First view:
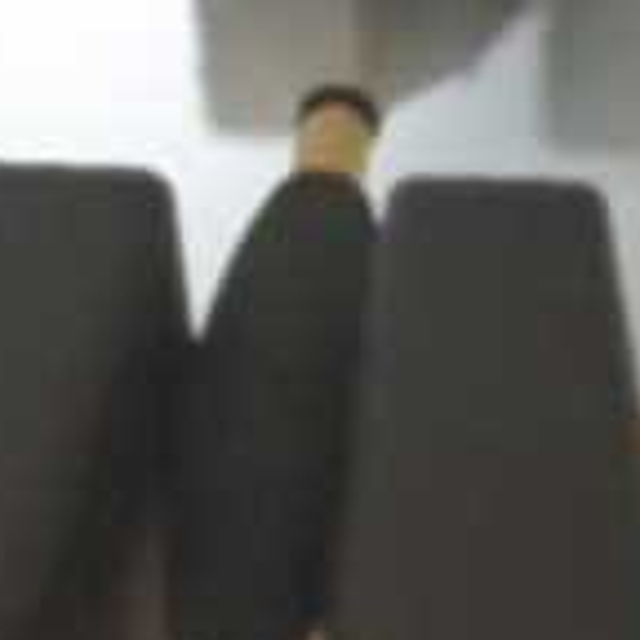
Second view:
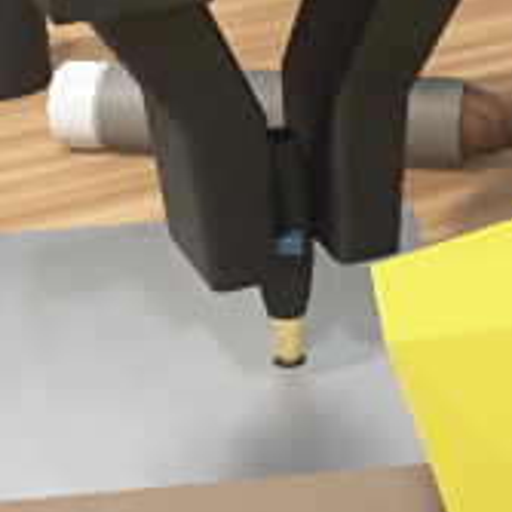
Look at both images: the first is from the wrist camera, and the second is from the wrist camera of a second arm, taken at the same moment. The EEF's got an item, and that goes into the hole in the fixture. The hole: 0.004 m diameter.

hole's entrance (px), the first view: x=337, y=122
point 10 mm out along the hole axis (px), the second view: x=285, y=289
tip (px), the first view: x=337, y=124
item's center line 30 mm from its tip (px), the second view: x=277, y=140
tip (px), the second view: x=289, y=358
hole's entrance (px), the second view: x=289, y=359
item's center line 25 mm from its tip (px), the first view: x=261, y=516
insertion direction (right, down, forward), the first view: [0.12, -0.69, 0.72]
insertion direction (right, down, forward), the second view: [0.01, 0.92, 0.39]
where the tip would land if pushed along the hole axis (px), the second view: x=289, y=359
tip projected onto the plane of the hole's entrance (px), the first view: x=337, y=122
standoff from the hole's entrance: 0.2 mm
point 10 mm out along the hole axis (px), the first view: x=312, y=254
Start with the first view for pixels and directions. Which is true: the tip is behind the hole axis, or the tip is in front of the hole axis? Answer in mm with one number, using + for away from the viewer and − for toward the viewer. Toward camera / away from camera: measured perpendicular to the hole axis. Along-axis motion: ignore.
0.0
